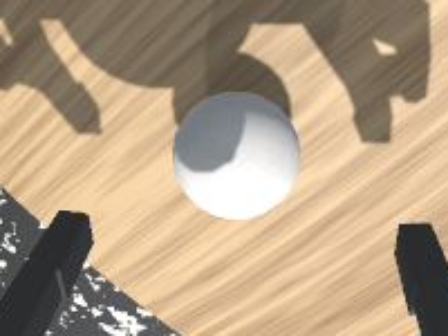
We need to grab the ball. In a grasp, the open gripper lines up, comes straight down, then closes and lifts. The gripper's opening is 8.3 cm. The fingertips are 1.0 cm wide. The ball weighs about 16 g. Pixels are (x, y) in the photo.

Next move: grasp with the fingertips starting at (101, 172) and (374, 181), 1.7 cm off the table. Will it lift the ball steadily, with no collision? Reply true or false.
true
